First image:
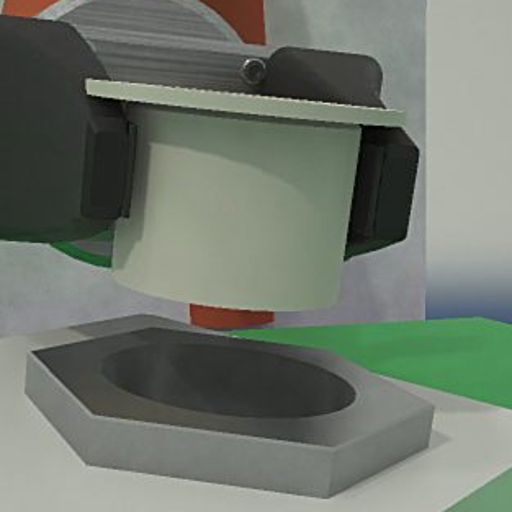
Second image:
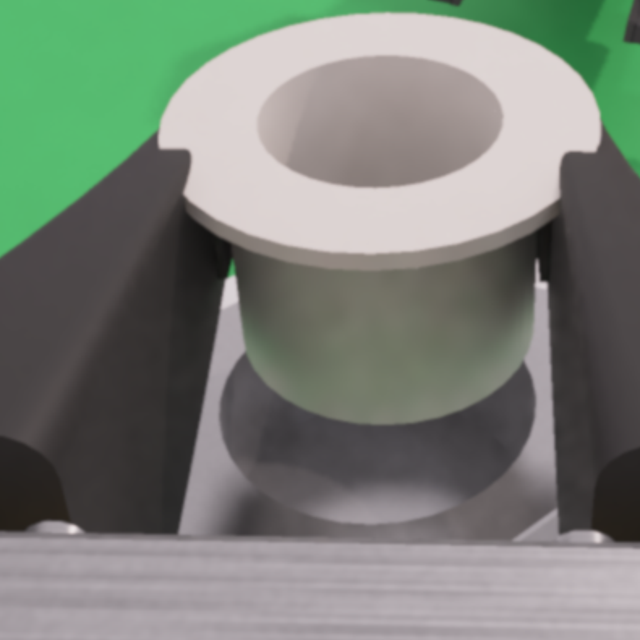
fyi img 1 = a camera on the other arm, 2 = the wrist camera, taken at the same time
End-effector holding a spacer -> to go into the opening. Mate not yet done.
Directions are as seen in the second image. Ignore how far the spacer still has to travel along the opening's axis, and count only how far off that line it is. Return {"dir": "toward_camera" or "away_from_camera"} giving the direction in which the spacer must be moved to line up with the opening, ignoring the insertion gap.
{"dir": "away_from_camera"}
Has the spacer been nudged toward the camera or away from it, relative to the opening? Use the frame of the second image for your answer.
Toward it
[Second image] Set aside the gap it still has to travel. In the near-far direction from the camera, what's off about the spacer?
It's too near the camera.
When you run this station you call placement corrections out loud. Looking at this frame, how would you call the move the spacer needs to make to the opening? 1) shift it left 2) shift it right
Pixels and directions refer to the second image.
1
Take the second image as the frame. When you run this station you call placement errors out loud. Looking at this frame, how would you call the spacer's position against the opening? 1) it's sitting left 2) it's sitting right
2
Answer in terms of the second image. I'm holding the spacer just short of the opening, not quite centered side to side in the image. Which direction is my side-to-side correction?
Leftward.
